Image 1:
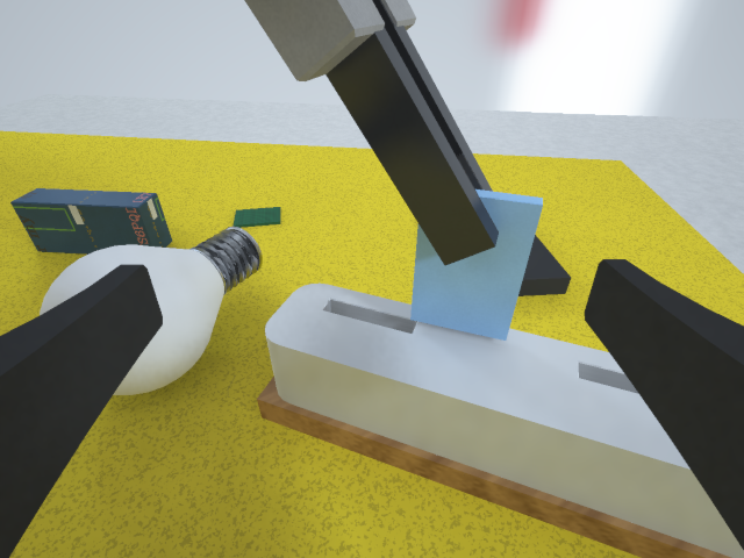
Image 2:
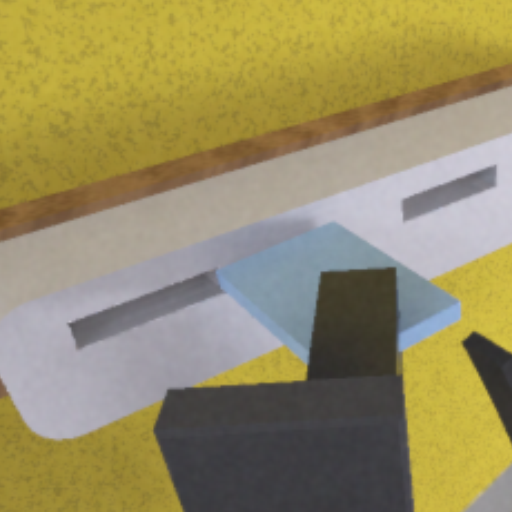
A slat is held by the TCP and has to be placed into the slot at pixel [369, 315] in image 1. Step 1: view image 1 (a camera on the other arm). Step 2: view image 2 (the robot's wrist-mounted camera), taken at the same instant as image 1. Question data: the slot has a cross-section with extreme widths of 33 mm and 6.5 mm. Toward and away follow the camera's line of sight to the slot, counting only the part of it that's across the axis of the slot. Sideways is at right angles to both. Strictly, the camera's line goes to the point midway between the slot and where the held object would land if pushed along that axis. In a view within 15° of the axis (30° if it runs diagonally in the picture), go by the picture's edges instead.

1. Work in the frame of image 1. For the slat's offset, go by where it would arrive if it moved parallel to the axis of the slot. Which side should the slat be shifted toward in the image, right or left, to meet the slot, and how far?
Left, 30.1 mm
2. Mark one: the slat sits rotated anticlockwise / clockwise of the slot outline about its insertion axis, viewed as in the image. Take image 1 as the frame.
anticlockwise
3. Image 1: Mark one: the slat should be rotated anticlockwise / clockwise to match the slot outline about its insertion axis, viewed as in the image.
clockwise
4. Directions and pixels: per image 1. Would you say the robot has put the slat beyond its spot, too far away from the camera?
No
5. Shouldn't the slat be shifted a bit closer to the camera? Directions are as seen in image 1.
No
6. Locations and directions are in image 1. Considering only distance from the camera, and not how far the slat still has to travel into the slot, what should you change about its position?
Move it farther from the camera
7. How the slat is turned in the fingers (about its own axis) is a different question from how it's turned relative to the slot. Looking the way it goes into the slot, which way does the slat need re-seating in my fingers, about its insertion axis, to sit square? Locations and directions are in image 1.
Clockwise
